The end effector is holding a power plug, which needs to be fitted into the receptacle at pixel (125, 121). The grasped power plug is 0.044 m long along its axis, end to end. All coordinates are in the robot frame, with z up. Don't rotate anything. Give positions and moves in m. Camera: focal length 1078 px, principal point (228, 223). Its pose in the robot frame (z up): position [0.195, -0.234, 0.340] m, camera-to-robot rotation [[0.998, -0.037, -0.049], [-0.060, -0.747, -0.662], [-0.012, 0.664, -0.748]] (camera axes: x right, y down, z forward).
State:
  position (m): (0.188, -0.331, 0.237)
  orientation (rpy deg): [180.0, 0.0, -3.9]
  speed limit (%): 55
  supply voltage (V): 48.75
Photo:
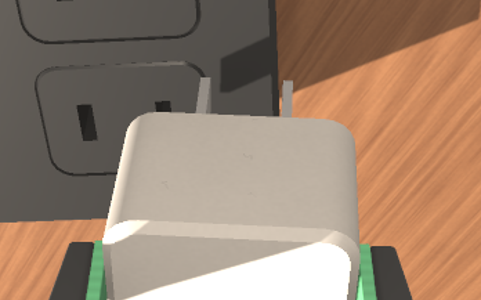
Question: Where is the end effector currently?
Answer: (0.188, -0.331, 0.237)
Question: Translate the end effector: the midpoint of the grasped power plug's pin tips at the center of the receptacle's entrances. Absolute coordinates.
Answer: (0.168, -0.337, 0.234)
